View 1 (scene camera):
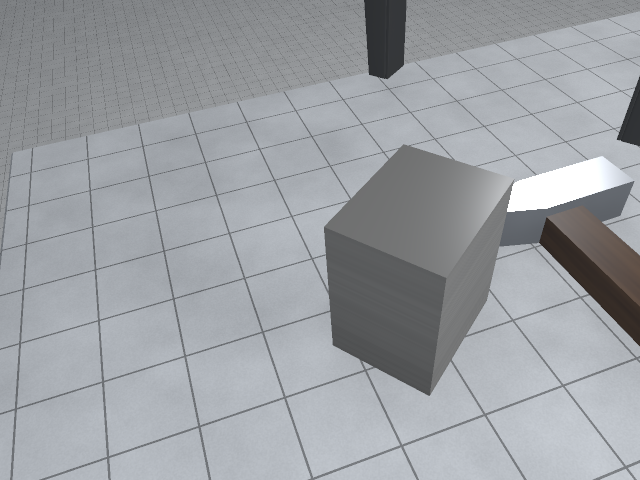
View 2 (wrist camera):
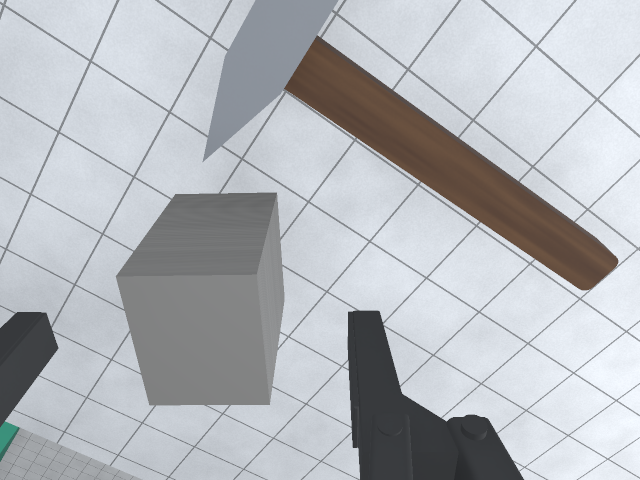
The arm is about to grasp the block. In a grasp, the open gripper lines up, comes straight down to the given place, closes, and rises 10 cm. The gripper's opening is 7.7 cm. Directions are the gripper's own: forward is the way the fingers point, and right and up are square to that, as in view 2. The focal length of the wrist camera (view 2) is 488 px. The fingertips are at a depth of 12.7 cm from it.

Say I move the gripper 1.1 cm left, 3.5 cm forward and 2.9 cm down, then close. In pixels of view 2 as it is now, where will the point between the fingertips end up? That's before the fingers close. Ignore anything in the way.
(202, 333)

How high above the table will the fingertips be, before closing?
6.1 cm

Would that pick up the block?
Yes

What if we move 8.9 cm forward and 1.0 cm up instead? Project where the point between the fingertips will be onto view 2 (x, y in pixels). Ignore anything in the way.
(247, 172)
